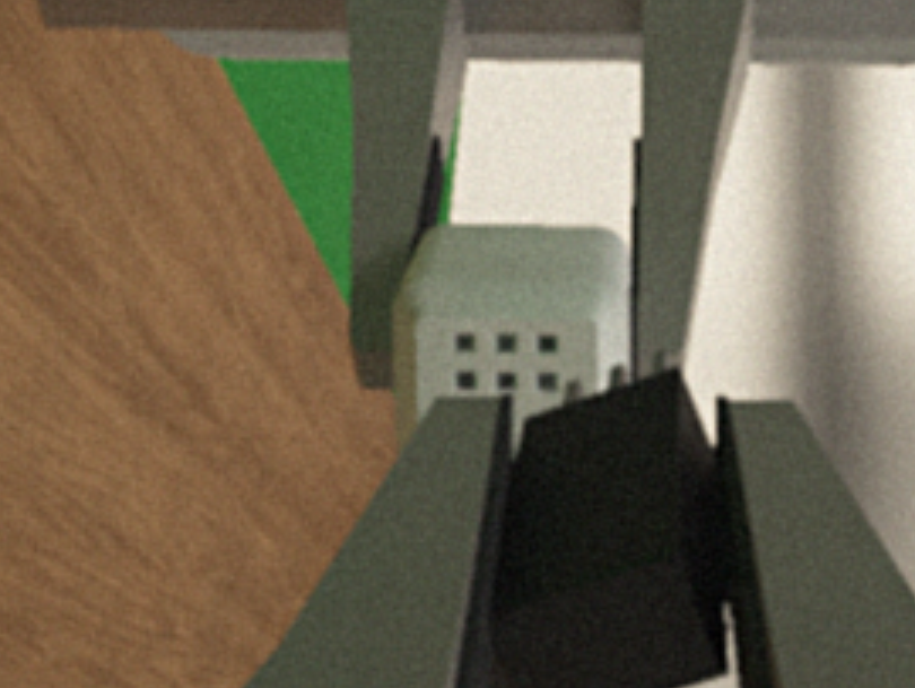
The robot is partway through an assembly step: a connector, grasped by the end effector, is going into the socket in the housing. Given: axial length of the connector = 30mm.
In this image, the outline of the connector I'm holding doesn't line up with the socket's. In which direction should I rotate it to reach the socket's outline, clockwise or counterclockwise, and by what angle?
Clockwise, 22°.
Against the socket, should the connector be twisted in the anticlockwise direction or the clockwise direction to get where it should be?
clockwise
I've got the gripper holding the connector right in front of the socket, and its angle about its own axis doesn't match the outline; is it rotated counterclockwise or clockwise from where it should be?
It's rotated 22° counterclockwise from where it should be.
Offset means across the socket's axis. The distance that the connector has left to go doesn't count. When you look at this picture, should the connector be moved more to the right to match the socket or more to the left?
left
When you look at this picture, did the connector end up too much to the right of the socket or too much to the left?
right
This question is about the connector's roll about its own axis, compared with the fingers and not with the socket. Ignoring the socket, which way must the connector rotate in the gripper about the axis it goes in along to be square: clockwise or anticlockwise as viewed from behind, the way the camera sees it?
clockwise
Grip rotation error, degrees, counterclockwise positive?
+22°
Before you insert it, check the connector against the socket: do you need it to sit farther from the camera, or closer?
Farther
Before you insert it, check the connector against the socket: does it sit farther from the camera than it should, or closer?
Closer
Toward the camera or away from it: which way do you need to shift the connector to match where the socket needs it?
Away
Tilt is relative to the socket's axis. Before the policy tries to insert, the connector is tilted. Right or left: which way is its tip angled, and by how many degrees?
Right, 2 degrees
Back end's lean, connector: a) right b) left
b
